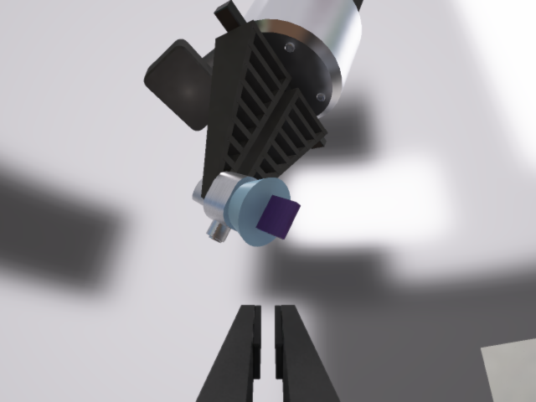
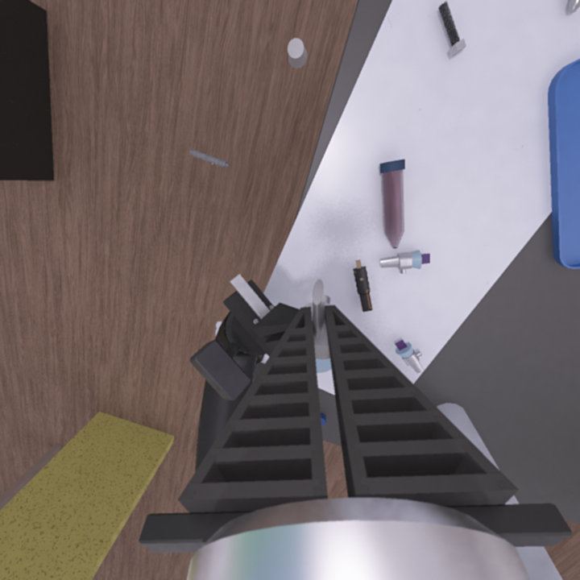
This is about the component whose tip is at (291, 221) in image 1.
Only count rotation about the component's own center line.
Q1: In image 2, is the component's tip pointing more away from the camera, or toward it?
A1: Away

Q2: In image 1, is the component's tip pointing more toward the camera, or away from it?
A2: Toward

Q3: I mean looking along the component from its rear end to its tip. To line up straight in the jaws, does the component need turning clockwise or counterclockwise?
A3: Counterclockwise
